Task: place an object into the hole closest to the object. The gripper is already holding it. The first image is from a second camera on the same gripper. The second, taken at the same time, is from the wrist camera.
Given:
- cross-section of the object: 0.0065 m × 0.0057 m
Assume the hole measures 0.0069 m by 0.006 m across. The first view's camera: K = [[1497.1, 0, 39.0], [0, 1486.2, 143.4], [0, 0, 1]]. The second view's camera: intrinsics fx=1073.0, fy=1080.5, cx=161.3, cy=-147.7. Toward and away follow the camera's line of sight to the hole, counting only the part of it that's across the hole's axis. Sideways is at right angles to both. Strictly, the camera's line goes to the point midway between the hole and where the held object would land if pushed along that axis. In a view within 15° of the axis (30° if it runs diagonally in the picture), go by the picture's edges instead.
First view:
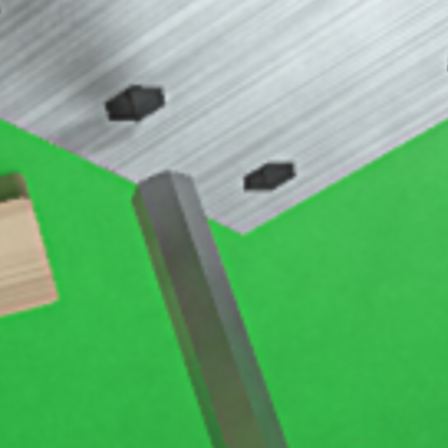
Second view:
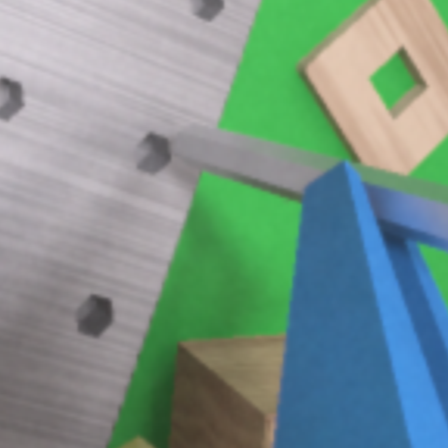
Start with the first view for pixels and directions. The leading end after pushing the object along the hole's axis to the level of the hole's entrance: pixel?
[141, 124]
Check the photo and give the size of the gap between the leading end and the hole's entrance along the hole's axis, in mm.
7.5 mm
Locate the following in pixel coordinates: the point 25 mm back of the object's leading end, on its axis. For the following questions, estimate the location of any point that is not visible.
[238, 414]
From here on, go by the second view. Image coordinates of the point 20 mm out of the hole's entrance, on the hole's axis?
[209, 180]
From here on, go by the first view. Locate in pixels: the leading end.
[159, 184]
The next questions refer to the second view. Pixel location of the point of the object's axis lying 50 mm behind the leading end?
[389, 201]
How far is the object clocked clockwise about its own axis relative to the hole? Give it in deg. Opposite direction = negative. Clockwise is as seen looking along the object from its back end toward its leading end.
20
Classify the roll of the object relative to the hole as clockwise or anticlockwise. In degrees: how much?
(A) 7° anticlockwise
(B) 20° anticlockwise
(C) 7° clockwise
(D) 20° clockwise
D
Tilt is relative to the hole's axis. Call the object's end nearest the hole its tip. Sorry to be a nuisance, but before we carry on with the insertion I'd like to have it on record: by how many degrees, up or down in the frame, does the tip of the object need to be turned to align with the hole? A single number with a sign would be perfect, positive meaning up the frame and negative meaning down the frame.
+3°
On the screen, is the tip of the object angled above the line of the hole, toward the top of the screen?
No
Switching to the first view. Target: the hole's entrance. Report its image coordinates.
[135, 104]
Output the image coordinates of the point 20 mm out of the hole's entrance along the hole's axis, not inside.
[188, 275]
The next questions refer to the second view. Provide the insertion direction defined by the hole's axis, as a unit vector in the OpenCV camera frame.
[-0.41, 0.06, 0.91]
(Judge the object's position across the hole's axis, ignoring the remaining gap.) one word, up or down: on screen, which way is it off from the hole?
up
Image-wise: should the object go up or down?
Down
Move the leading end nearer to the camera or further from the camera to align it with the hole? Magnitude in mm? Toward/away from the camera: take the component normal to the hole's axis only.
nearer, 1.7 mm
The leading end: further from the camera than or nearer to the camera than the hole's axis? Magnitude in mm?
further, 1.7 mm
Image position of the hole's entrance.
[152, 153]
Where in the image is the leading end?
[190, 144]
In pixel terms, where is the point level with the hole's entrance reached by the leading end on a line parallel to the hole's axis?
[170, 135]
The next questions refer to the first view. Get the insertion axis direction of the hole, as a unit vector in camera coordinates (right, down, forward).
[-0.21, -0.82, 0.54]
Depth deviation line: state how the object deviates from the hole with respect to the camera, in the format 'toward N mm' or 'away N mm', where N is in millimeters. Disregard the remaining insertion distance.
away 4.0 mm
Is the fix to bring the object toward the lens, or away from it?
Toward the lens, 4.0 mm.
